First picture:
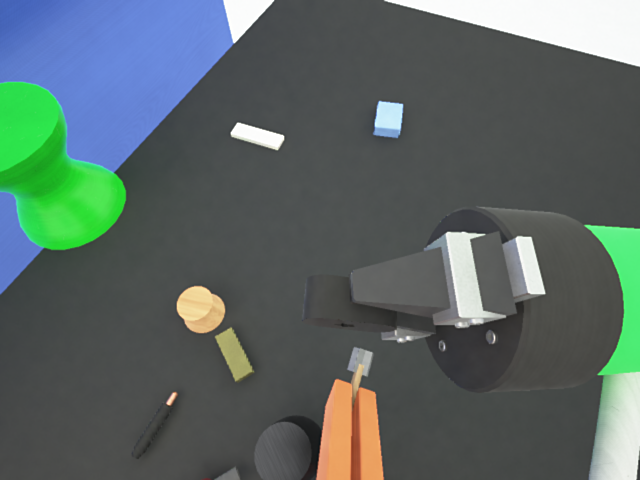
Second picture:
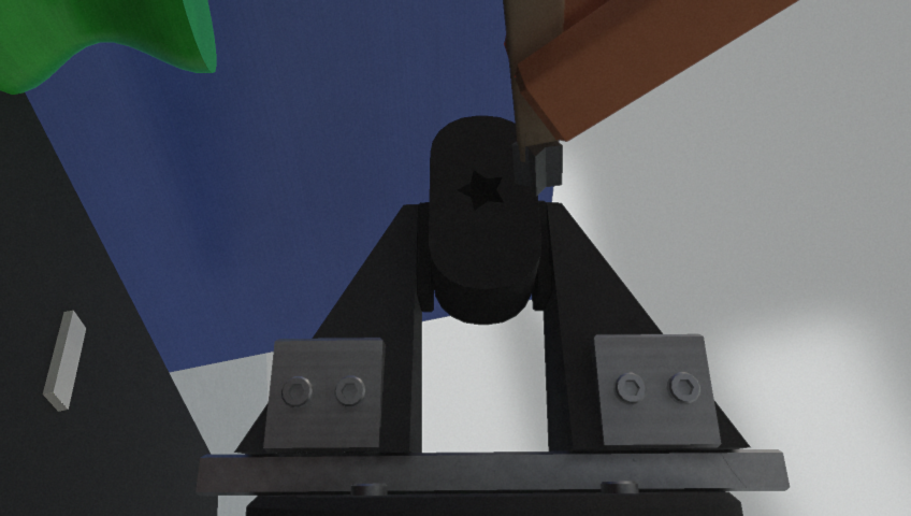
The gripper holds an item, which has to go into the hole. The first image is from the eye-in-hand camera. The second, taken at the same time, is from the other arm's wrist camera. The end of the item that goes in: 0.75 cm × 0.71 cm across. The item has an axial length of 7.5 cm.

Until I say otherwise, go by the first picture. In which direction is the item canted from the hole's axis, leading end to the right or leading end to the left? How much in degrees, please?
14° right
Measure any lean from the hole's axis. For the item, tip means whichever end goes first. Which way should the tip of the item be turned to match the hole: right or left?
Left
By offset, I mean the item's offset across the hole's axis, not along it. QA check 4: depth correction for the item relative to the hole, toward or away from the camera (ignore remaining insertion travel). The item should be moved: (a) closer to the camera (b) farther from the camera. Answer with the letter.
b
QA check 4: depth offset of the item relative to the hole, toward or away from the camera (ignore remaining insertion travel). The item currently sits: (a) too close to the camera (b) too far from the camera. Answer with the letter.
a
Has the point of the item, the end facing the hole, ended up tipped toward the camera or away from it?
Toward the camera
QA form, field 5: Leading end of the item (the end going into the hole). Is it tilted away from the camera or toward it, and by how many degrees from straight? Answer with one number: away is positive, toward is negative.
-2°
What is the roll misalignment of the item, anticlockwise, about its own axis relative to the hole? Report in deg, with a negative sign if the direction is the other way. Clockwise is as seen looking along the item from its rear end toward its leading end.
8
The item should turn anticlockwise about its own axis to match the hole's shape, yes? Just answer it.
No
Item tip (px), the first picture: (364, 350)
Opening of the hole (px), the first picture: (346, 325)
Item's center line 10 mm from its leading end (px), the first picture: (356, 379)
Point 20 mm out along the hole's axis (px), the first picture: (343, 381)
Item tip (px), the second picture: (539, 179)
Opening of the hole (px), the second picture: (482, 189)
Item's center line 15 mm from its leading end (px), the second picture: (536, 99)
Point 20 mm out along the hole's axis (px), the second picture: (485, 112)
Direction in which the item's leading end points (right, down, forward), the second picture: [0.13, 0.65, 0.75]
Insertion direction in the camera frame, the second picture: [0.02, 0.46, 0.89]
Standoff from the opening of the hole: 9.4 mm
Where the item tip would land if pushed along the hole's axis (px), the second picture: (533, 211)
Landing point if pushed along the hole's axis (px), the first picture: (365, 323)
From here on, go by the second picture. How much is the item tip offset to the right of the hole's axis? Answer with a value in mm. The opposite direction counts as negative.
9.3
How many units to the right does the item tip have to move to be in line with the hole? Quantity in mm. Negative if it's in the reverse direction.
-9.3
